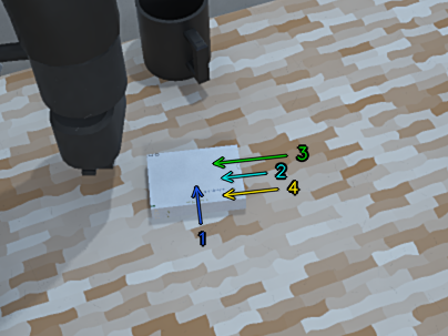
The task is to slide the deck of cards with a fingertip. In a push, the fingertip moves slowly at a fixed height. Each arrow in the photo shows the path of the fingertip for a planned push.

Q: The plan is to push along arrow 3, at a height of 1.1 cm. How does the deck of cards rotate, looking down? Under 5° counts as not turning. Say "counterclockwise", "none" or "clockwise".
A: counterclockwise
